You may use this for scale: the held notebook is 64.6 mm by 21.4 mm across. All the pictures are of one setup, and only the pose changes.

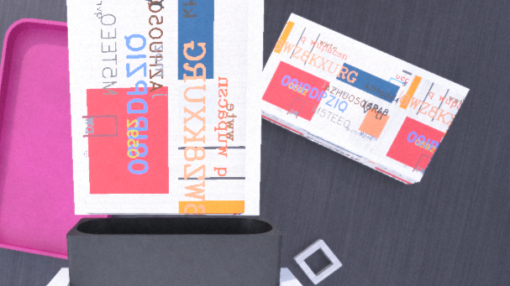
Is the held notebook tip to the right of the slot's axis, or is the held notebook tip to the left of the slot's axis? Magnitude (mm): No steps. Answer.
2.7 mm left
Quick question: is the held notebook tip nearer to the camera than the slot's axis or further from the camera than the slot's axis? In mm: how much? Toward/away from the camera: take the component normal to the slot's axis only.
4.3 mm further
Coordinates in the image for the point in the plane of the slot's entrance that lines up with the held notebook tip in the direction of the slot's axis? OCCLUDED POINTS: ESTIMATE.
(166, 223)

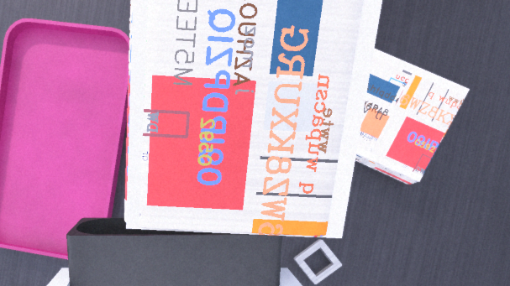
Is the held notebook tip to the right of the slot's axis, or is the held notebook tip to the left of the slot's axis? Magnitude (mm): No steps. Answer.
18.0 mm right
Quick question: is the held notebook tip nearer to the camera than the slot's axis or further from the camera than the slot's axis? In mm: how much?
18.4 mm nearer
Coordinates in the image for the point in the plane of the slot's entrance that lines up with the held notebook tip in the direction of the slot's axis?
(227, 239)

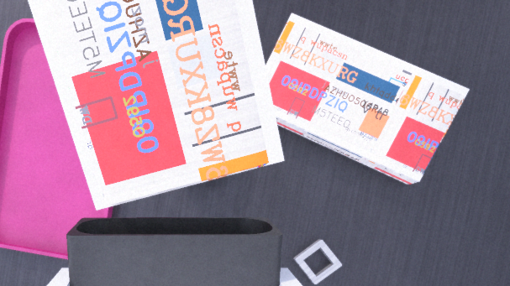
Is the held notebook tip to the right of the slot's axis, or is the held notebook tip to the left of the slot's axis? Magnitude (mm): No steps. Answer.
4.4 mm right
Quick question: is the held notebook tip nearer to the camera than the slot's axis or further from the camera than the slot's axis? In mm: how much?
0.1 mm nearer
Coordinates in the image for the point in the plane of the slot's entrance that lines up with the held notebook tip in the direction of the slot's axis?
(186, 225)

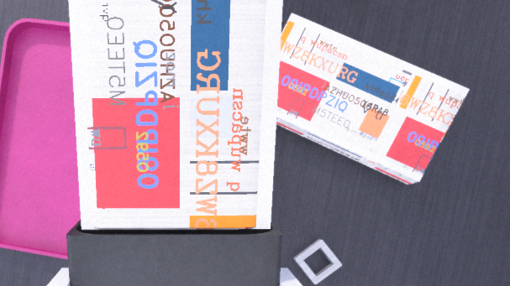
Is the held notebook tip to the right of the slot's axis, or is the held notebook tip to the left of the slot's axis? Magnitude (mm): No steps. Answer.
0.0 mm
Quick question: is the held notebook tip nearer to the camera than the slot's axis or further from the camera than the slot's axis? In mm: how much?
0.0 mm
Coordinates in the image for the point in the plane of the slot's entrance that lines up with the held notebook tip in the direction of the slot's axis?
(173, 225)
